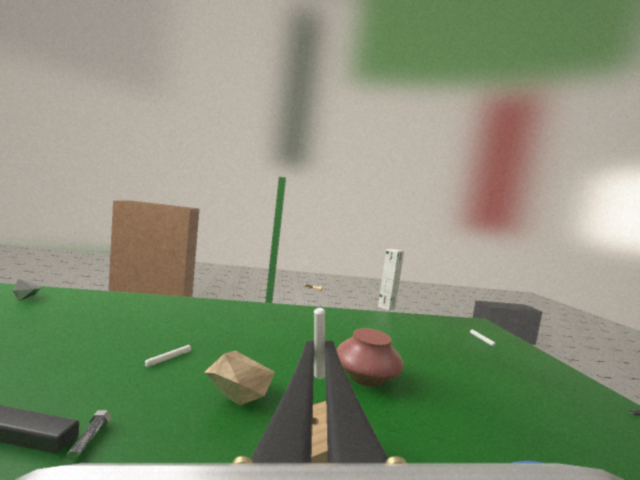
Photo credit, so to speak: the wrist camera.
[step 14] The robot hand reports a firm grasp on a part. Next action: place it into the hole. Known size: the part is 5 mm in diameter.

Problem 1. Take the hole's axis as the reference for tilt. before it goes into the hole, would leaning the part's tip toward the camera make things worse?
no
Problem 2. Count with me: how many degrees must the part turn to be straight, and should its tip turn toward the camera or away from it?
8 degrees, toward the camera.
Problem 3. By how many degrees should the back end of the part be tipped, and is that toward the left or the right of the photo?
6°, toward the right.
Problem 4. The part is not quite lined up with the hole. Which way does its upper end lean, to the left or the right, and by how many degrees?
To the left, 6°
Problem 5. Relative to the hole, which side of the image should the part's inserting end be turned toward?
Left
